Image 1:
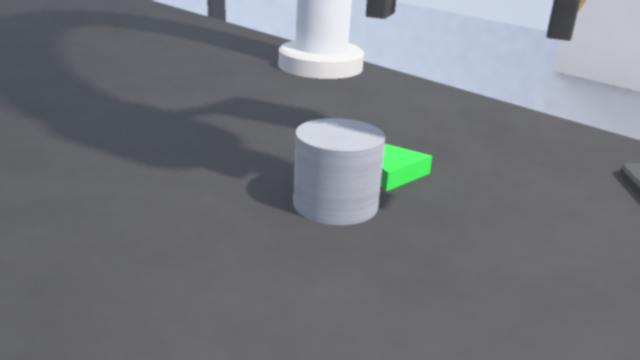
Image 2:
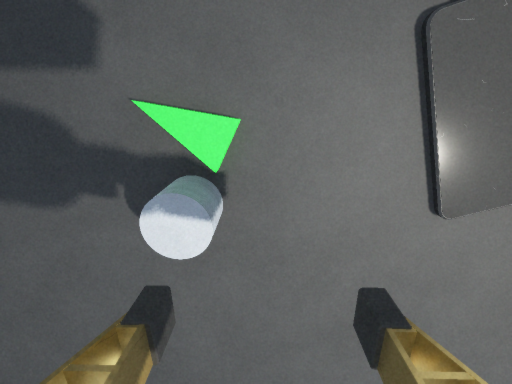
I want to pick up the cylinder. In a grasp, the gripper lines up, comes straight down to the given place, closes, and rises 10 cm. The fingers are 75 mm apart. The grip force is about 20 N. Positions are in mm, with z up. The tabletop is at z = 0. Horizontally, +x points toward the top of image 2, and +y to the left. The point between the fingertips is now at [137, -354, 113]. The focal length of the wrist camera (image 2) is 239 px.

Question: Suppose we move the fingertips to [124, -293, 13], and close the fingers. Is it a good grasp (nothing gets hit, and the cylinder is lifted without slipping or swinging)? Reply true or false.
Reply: true

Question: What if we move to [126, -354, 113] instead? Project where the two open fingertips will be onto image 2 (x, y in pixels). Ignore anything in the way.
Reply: [176, 324] and [351, 326]

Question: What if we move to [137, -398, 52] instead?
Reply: [272, 235] and [389, 235]

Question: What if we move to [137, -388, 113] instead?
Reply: [256, 306] and [441, 309]

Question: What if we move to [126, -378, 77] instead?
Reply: [239, 272] and [373, 274]

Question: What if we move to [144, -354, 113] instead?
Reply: [171, 290] and [357, 292]

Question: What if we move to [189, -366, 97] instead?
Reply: [201, 174] and [388, 174]

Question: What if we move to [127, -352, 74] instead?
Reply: [195, 267] and [324, 268]
